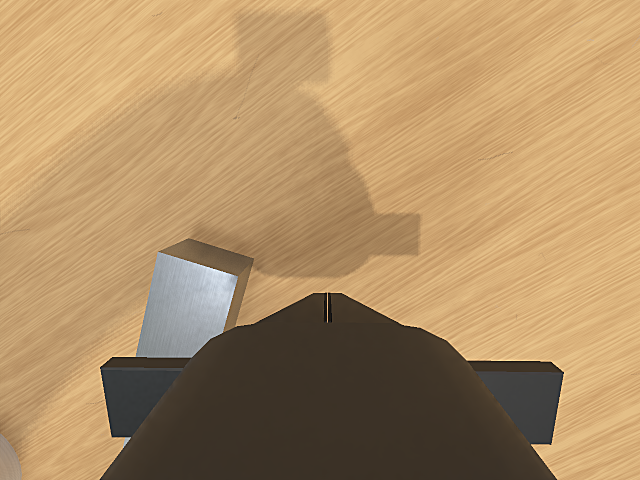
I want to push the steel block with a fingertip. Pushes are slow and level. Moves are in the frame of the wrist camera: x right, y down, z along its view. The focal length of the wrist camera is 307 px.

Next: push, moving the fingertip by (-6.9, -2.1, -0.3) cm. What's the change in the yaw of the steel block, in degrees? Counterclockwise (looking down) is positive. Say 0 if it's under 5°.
38

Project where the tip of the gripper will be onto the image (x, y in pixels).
(197, 256)

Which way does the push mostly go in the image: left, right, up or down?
left

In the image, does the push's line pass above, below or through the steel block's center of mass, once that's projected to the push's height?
Above it
